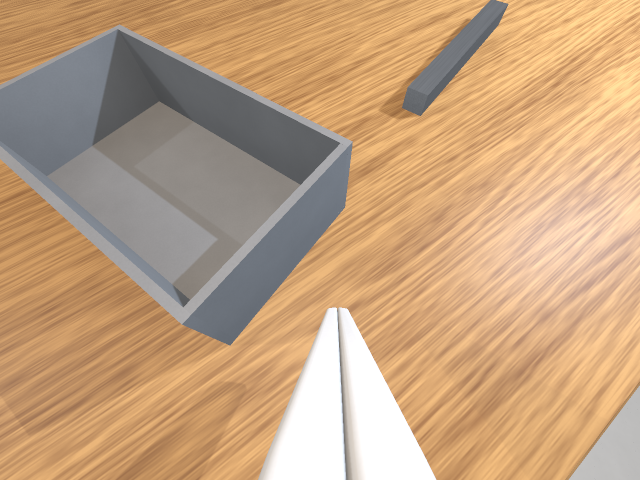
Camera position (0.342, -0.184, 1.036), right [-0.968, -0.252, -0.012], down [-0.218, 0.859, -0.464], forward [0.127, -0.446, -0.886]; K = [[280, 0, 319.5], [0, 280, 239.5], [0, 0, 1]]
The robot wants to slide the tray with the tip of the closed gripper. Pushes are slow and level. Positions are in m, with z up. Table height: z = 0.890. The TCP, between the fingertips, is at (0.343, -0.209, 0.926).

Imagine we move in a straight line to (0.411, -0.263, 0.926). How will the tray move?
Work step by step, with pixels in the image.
The push goes from (337, 314) to (230, 177).
In the image, it goes mostly up.
The center of mass is at (173, 173). Projected to the push's height, it's at (158, 152).
The push's line passes right of the center of mass.
Pushing up, right of the center of mass, turns it counterclockwise.
Answer: It slides, and turns counterclockwise by about 5° (seen from above).

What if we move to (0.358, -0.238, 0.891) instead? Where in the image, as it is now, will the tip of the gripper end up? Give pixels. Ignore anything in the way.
(319, 270)

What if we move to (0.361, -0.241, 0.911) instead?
(314, 249)
